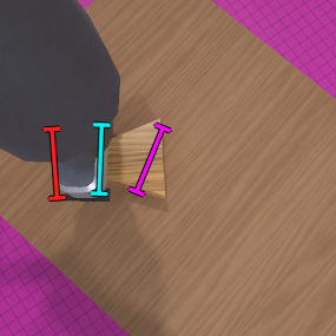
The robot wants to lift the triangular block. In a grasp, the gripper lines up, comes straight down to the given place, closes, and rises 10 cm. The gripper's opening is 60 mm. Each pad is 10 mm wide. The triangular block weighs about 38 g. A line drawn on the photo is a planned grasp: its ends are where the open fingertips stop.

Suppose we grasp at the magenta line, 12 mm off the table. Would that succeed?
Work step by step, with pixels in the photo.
Open fingertips: (136, 191) and (162, 127)
Way in: a finger hits the triangular block at (158, 120).
Answer: No
